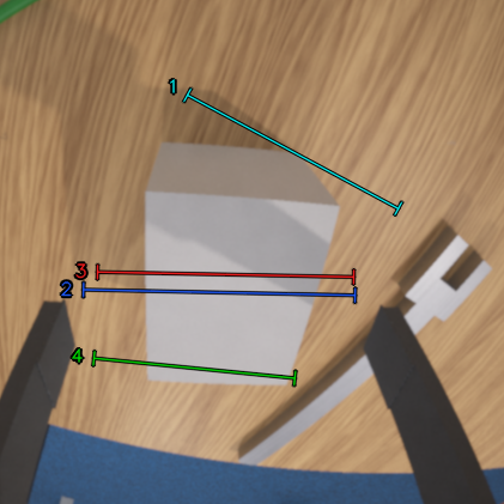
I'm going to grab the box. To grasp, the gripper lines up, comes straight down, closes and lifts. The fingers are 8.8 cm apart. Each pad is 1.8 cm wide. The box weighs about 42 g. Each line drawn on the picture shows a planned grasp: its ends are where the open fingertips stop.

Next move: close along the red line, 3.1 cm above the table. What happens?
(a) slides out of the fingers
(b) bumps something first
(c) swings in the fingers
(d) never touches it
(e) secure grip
e
